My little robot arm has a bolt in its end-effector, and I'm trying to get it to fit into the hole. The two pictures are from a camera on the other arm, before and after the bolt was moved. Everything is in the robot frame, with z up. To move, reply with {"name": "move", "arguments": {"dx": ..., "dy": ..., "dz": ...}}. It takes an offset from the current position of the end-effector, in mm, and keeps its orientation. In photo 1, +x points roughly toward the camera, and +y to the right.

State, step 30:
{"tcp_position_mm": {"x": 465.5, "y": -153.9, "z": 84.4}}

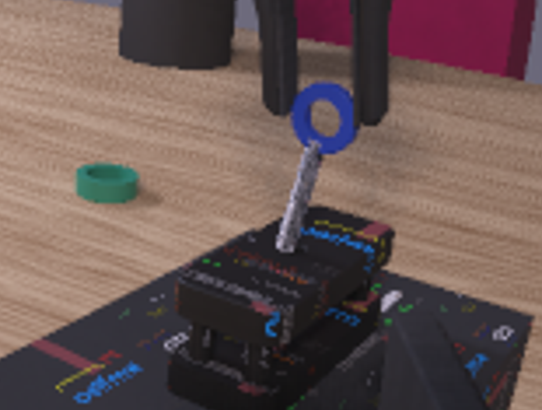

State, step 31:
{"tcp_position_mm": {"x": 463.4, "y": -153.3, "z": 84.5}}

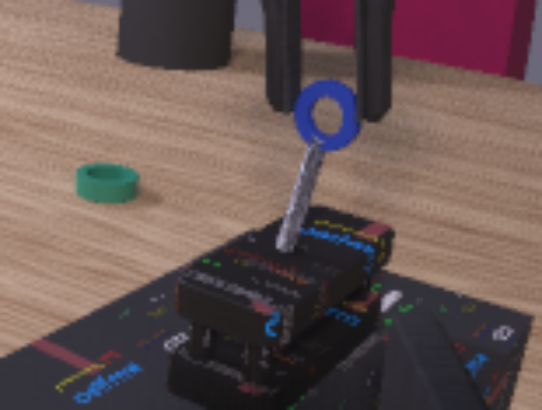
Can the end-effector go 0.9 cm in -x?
{"name": "move", "arguments": {"dx": -9.0, "dy": 0.0, "dz": 0.0}}
